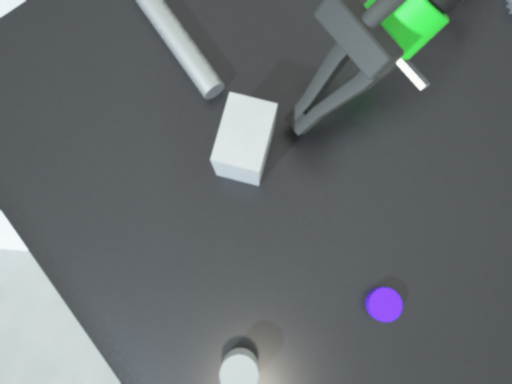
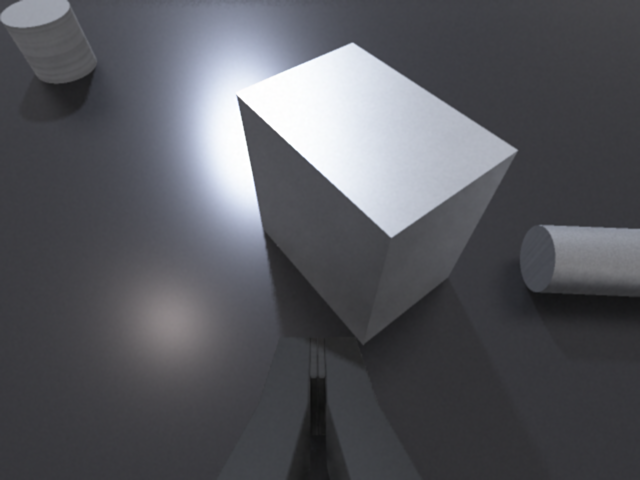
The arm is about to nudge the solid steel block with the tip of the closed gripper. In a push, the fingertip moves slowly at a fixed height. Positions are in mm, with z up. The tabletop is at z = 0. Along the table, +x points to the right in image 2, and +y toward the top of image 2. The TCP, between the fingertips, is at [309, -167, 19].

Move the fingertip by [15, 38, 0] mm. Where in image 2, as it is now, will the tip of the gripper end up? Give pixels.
[359, 256]

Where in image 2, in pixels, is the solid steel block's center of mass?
[358, 199]

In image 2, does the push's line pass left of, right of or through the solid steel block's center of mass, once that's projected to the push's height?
Right of it

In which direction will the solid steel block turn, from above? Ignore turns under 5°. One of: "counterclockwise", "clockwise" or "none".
counterclockwise

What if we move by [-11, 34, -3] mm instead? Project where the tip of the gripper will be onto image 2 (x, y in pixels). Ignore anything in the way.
[286, 269]

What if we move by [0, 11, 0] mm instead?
[317, 327]

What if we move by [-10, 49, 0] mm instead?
[292, 230]
